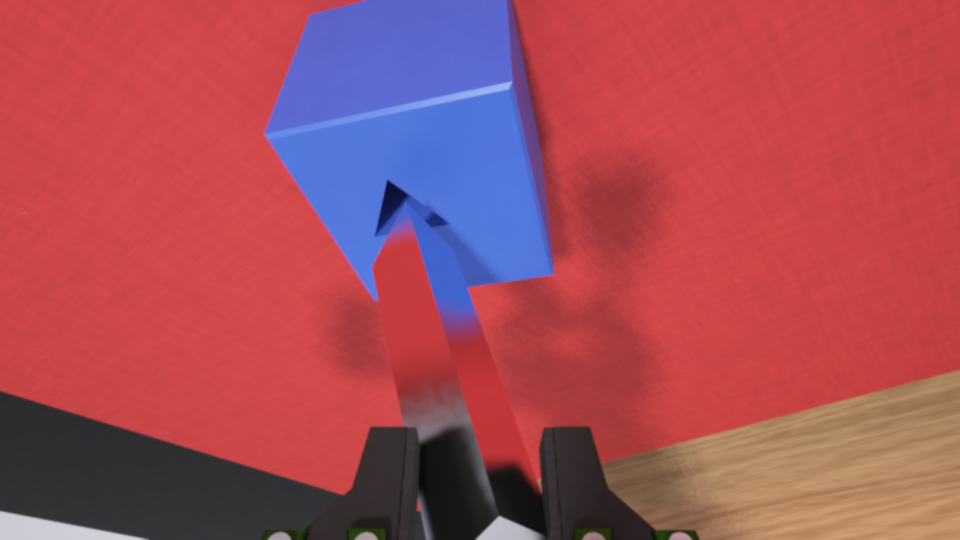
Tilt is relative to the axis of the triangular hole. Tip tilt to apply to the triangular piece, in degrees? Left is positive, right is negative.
-14°
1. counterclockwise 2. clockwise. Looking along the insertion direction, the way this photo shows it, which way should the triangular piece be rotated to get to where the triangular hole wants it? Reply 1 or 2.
1
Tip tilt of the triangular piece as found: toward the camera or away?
As found, the tip is tilted 9° away from the camera.
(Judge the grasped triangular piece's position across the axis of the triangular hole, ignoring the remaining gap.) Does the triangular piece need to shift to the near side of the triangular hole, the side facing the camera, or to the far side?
far
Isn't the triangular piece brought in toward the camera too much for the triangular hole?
Yes
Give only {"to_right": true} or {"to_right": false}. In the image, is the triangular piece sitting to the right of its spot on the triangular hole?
{"to_right": true}
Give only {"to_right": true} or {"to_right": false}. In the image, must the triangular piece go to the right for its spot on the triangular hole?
{"to_right": false}
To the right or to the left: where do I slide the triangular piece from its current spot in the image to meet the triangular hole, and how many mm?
To the left, 3 mm
